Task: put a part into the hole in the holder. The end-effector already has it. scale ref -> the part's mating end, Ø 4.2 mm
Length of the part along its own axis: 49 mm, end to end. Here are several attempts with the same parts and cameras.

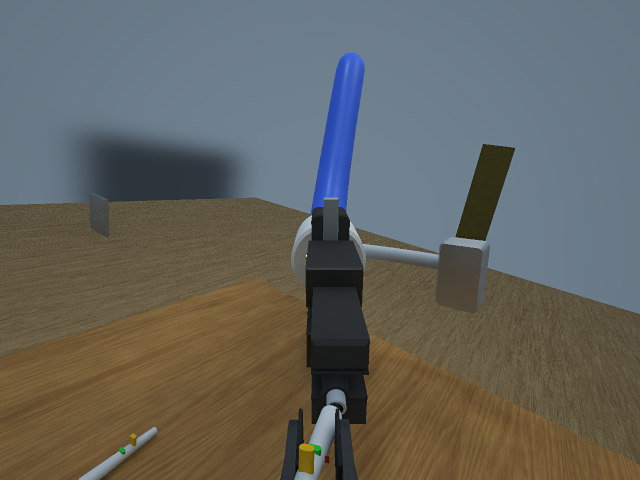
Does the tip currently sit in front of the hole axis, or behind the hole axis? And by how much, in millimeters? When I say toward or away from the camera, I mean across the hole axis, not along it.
3 mm in front
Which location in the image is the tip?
(334, 408)
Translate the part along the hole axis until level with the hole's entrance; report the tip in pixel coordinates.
(334, 402)

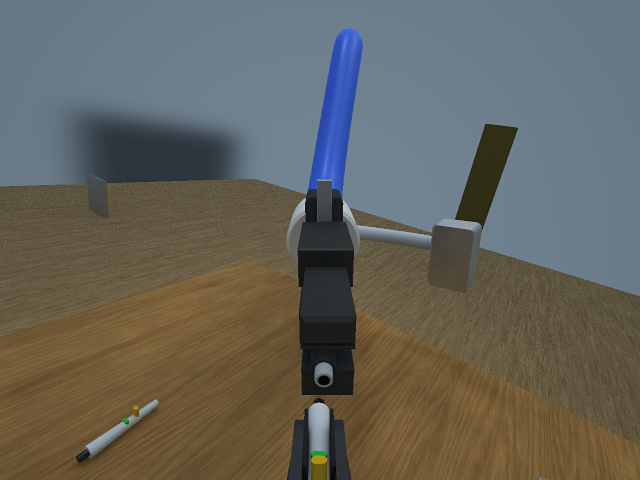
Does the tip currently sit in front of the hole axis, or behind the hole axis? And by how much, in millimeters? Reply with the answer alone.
0 mm
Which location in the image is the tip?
(318, 403)
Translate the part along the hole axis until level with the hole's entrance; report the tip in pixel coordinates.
(318, 380)

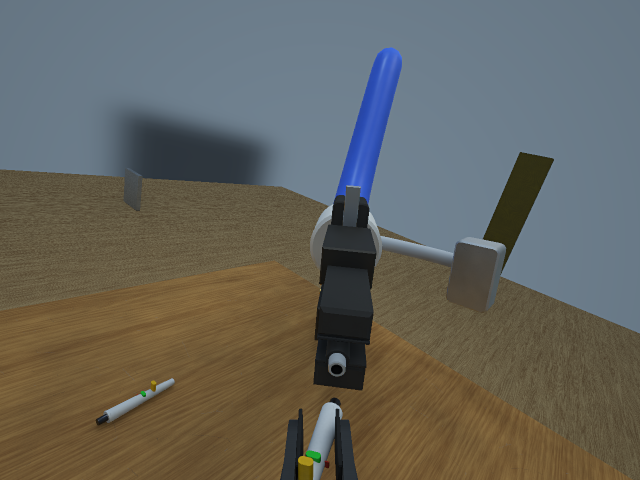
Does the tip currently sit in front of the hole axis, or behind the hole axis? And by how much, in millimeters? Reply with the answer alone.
0 mm
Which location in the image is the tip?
(335, 402)
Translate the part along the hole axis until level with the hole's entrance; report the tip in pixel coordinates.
(337, 370)

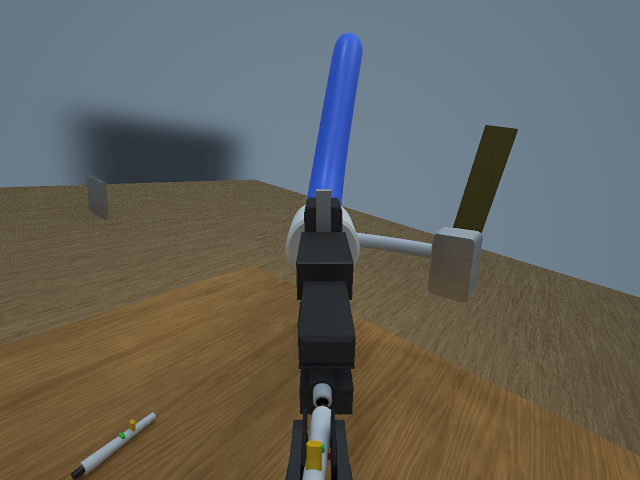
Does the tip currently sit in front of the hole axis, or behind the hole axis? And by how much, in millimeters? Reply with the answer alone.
4 mm in front
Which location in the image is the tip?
(323, 409)
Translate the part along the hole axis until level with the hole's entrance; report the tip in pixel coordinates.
(323, 394)

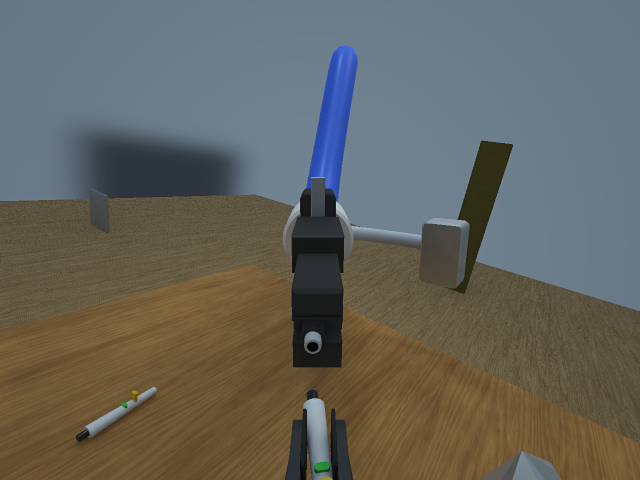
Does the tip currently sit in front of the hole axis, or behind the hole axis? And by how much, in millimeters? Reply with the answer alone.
4 mm behind
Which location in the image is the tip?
(312, 393)
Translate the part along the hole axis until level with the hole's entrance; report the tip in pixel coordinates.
(313, 354)

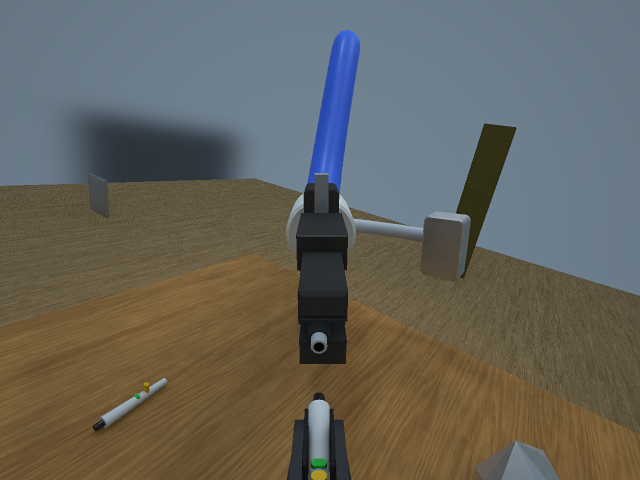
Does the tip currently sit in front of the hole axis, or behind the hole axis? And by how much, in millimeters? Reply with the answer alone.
0 mm
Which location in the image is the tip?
(319, 396)
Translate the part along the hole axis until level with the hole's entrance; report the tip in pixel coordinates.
(319, 347)

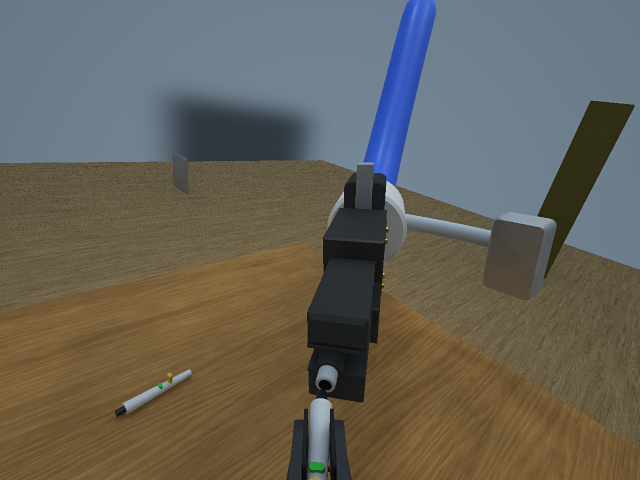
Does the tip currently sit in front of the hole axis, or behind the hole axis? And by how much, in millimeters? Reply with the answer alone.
2 mm behind
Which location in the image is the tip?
(321, 393)
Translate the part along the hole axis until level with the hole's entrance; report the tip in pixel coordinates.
(322, 389)

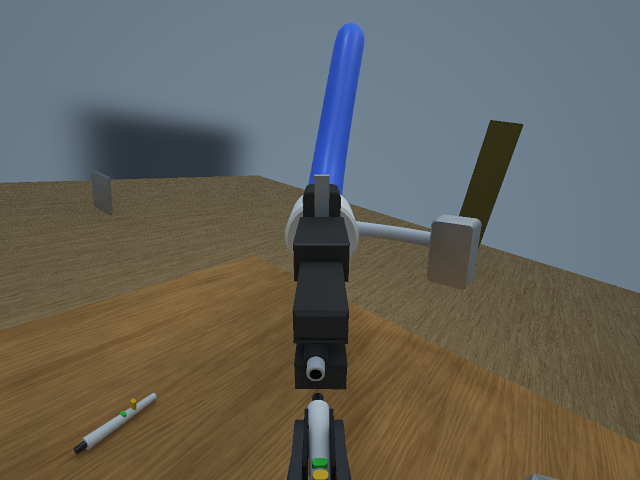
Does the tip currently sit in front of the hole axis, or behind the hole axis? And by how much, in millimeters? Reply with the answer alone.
0 mm
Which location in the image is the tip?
(317, 397)
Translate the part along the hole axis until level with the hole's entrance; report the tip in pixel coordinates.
(318, 374)
